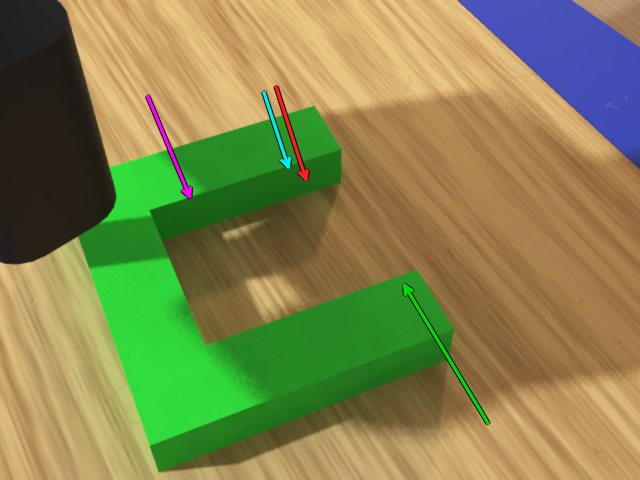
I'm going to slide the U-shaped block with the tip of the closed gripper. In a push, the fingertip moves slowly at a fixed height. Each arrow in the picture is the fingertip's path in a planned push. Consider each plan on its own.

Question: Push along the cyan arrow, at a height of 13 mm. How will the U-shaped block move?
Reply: It slides, and turns clockwise by about 10° (seen from above).

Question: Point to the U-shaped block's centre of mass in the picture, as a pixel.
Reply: (222, 275)

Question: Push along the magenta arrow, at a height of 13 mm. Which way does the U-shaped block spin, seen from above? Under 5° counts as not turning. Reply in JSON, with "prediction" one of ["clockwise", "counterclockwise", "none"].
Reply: {"prediction": "none"}
